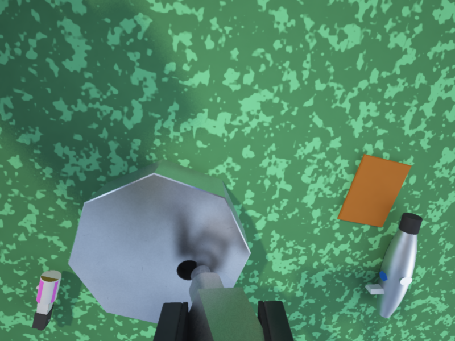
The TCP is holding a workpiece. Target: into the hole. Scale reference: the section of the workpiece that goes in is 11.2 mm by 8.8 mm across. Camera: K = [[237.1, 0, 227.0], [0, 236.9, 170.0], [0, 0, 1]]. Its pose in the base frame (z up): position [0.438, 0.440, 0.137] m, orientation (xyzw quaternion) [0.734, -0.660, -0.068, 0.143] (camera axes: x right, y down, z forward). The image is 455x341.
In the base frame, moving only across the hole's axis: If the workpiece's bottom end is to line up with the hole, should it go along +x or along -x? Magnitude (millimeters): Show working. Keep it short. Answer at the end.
Move right ≈ -6.4 mm, along [0.03, -1.00, 0.00]
Move farther from the camera ≈ -0.6 mm, along [-1.00, -0.03, 0.00]
x: -6.4 × 0.03 + -0.6 × -1.0 = 0.4 mm
Final answer: +x, 0.4 mm
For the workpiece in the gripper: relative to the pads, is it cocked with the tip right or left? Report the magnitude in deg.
Left, 19°
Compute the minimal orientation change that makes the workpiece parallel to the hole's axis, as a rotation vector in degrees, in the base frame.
[-16, 5, 0]
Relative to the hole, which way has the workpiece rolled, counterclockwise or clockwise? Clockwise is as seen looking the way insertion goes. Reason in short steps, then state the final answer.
Across its tip, its midline runs from (193, 273) to (207, 272)
Matched to the hole, that would run from (193, 275) to (207, 271)
So it's rolled about 19° clockwise
Final answer: Clockwise
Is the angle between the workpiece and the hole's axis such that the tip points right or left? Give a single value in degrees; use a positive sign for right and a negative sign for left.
-16
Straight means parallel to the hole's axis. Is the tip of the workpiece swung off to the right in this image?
No.
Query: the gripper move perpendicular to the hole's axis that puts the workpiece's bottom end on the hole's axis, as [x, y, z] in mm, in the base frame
[0.5, 6.4, 0.0]
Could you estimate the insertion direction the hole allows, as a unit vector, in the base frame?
[0.00, 0.00, -1.00]
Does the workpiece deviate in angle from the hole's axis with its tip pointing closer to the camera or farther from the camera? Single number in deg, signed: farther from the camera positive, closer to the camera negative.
-5
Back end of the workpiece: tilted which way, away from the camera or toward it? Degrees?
Away from the camera, 5°
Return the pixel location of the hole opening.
(189, 270)
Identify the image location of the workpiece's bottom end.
(200, 273)
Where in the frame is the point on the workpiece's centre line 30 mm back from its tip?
(217, 323)
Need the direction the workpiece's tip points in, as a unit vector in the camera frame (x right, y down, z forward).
[-0.35, -0.39, 0.85]
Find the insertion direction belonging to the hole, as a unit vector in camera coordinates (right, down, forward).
[-0.09, -0.30, 0.95]
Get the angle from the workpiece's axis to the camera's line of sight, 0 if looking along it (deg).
49°
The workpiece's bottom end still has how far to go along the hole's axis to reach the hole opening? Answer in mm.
1.1 mm
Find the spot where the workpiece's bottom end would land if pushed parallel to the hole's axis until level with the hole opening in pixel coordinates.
(200, 271)
